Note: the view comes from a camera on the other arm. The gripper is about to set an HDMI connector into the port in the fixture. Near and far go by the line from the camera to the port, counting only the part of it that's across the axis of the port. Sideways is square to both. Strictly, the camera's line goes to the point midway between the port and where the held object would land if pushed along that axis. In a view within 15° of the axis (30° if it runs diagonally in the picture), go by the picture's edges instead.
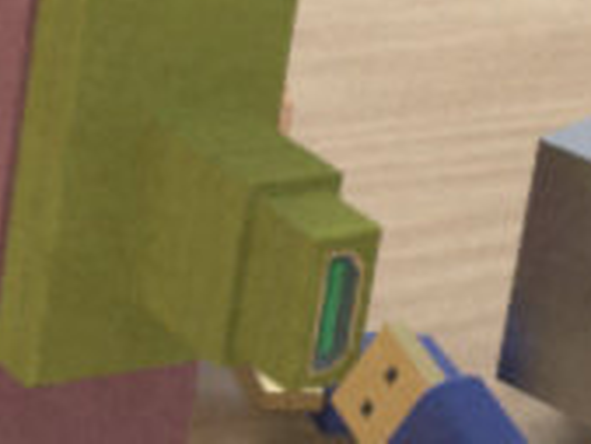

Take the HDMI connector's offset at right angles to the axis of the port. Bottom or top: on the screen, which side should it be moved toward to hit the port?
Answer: top
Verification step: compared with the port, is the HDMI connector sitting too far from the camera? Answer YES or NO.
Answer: NO
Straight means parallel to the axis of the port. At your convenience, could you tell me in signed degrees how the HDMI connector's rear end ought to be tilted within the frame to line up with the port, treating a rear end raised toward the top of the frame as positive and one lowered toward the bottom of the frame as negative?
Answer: +19°
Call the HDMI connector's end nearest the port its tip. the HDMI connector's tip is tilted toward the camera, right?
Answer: yes
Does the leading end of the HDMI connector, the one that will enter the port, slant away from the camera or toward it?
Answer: toward
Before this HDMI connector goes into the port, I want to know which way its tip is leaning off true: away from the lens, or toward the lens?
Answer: Toward the lens
